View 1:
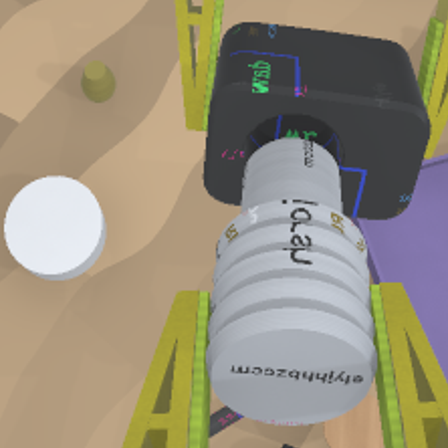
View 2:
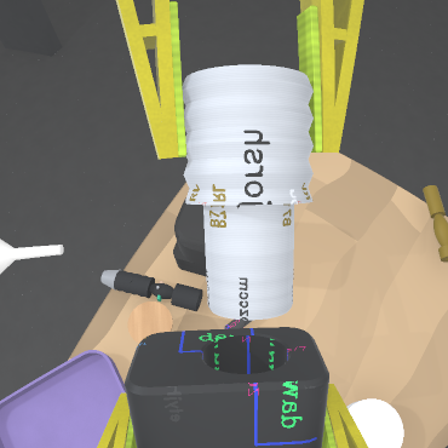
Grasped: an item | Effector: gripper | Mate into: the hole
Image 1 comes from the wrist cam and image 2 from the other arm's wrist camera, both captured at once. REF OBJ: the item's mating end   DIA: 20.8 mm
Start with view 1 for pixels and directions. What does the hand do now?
Swing the item's tail end 3° toward the camera, pivoting on its tip. Shift the item 5.3 mm away from the camera. Then push it straight in.

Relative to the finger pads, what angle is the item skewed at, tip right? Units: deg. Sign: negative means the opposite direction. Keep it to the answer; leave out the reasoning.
2
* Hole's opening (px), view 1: (292, 157)
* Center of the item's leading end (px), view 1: (291, 175)
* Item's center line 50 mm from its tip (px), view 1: (291, 355)
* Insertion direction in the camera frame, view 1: [-0.03, -0.72, 0.70]
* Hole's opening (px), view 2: (245, 351)
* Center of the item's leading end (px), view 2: (250, 306)
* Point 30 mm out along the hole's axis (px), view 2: (243, 243)
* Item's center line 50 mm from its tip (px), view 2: (246, 100)
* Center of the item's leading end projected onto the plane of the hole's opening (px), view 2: (250, 360)
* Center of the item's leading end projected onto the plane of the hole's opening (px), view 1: (291, 138)

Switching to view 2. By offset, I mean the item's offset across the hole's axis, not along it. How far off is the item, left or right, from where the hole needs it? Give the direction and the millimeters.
1.4 mm right
